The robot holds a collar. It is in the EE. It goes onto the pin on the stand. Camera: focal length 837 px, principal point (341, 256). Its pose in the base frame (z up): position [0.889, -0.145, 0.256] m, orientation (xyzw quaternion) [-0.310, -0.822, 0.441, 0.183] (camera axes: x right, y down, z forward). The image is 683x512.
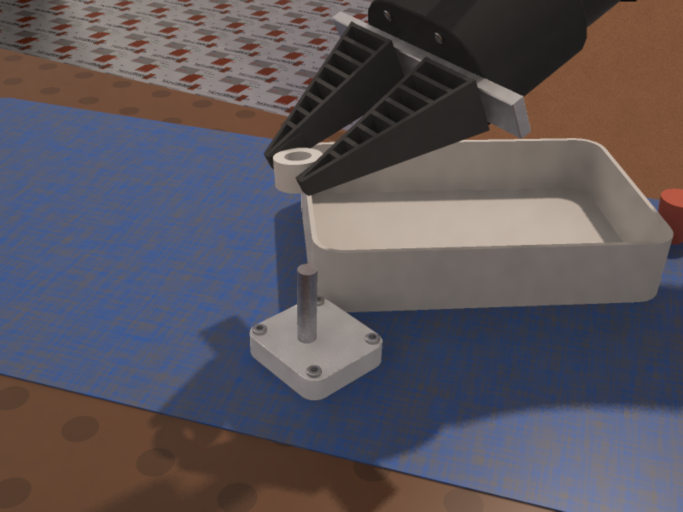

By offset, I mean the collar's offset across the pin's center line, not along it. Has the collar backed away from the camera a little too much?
Yes
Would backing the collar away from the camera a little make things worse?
Yes
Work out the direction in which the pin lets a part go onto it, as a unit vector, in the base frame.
[0.00, 0.00, -1.00]
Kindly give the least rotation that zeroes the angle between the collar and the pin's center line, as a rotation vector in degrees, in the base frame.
[-8, 1, 0]
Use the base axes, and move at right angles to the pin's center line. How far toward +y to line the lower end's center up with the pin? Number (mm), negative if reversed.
+5.3
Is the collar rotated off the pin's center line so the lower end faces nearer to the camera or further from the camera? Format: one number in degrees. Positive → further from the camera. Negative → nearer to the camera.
-7
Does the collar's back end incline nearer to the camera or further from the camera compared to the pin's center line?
further
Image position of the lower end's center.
(299, 184)
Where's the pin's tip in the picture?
(307, 269)
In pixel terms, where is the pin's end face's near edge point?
(307, 275)
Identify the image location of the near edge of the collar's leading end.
(299, 194)
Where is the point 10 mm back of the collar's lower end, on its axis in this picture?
(298, 162)
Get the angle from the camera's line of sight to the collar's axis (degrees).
69
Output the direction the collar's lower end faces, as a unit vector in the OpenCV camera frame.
[0.05, 0.90, 0.44]
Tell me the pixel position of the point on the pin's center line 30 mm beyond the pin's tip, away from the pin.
(307, 210)
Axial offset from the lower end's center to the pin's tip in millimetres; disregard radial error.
39.8 mm
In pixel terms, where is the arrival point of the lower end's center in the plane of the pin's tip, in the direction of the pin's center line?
(299, 264)
